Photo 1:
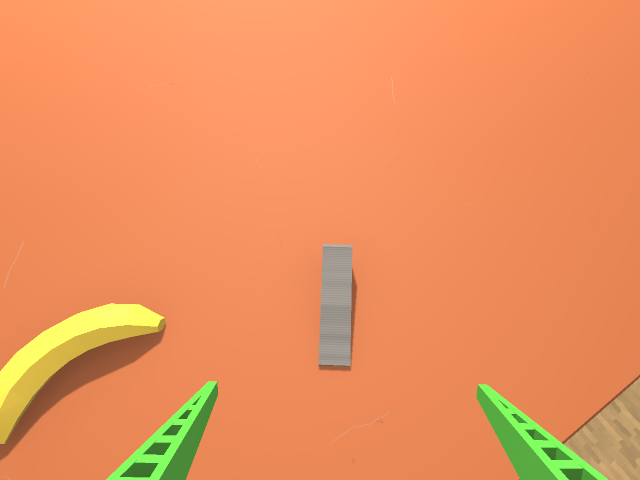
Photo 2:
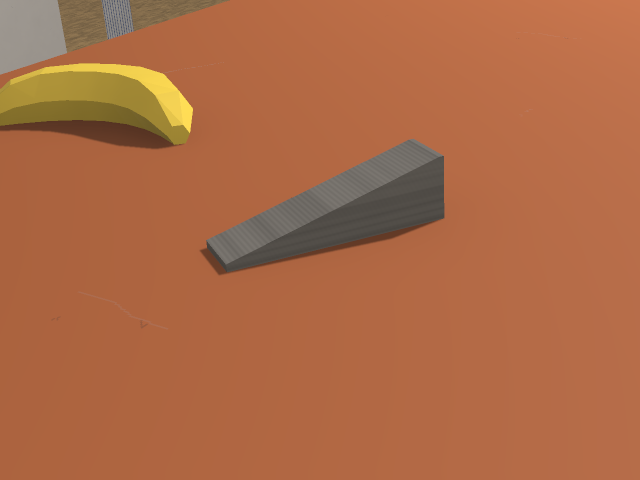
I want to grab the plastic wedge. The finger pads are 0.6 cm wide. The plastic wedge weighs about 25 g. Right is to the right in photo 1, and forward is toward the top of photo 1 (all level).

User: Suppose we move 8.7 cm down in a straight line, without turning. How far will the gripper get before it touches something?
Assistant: All the way
